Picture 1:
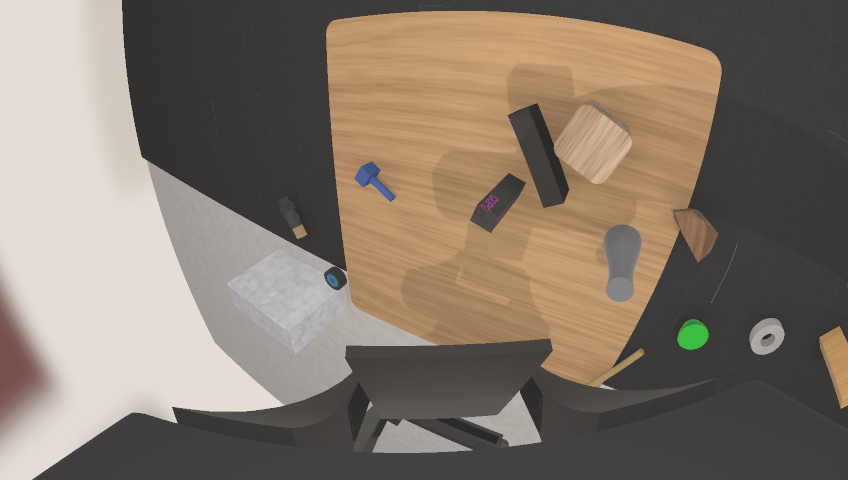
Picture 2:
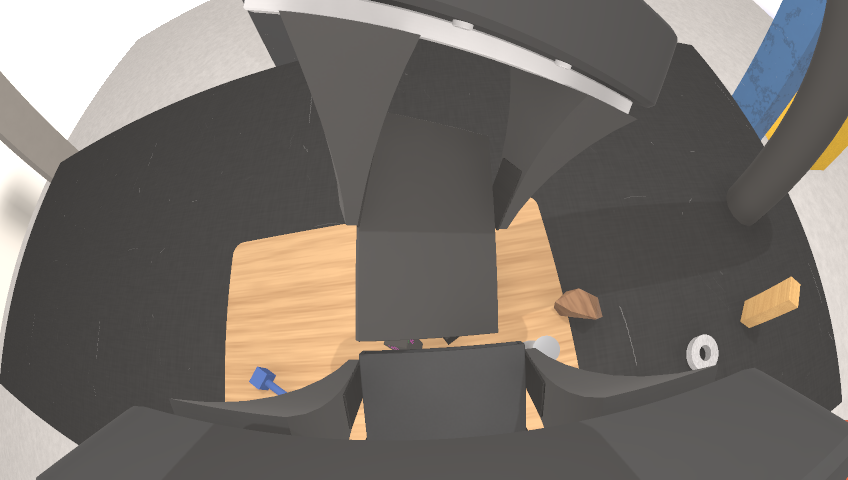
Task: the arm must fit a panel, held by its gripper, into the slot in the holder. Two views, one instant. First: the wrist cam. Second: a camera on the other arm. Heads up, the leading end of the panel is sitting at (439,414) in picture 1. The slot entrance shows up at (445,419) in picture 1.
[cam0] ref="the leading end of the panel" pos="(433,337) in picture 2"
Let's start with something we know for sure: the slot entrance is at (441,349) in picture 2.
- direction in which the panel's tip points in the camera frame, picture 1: [0.01, 0.65, 0.76]
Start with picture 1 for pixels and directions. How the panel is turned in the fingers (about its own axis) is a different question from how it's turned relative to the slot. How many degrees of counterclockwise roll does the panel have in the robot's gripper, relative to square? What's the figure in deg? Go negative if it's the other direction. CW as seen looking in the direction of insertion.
0
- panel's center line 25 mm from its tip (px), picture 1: (442,402)
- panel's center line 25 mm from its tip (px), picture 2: (432,265)
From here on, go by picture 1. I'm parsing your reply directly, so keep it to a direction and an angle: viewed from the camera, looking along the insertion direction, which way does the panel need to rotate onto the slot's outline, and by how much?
clockwise 28°
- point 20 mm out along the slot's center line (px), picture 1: (444,411)
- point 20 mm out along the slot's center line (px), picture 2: (438,291)
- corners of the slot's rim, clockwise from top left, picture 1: (396,392), (499,436), (496,444), (392,399)
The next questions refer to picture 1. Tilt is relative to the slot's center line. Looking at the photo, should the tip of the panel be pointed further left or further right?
It should be pointed further right.
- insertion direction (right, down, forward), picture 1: [0.07, 0.64, 0.77]
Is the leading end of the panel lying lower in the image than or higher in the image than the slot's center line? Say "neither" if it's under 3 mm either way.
neither
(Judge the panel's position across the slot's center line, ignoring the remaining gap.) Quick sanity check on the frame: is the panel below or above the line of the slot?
Above
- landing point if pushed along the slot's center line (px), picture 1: (439,416)
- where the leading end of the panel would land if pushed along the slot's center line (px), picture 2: (433,349)
